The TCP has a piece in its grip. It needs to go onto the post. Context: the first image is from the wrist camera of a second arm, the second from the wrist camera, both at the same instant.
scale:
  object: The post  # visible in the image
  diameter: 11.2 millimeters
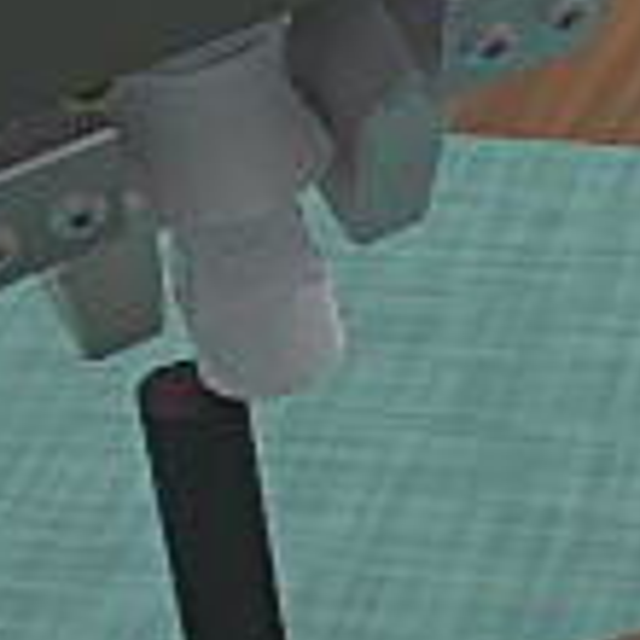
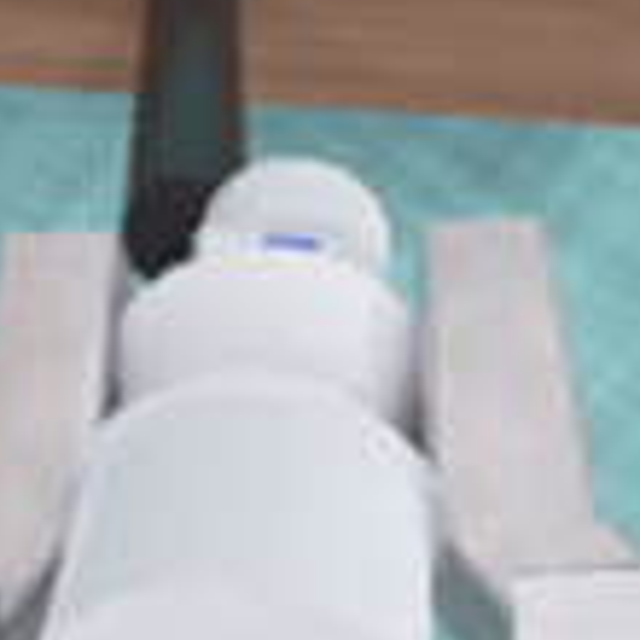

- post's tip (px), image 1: [190, 388]
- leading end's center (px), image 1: [272, 356]
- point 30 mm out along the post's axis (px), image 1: [144, 126]
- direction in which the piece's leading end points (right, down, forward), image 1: [0.10, 0.73, 0.68]
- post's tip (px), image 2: [186, 236]
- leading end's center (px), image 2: [295, 241]
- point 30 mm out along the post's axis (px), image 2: [183, 440]
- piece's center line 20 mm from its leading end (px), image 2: [277, 369]
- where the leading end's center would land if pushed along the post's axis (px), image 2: [295, 235]
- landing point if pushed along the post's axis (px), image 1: [273, 364]
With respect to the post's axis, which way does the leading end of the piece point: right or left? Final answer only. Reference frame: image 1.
right
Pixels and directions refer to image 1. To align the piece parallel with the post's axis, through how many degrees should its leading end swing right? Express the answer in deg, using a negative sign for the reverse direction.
-6
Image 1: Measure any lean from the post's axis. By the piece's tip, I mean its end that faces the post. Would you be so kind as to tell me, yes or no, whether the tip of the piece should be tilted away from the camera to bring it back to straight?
No
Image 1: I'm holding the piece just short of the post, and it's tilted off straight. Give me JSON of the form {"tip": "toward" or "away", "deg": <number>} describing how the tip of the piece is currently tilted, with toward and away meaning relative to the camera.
{"tip": "away", "deg": 2}
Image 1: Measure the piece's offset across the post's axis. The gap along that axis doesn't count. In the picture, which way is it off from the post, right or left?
right
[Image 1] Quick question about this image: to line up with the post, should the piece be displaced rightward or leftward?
It should be displaced leftward.
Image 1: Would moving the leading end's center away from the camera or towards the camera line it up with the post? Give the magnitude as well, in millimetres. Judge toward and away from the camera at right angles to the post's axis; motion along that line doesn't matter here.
2.3 mm towards
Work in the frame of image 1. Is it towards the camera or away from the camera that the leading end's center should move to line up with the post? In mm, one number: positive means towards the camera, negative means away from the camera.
2.3
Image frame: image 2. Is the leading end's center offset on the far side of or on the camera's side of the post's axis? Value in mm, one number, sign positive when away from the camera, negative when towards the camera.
0.3
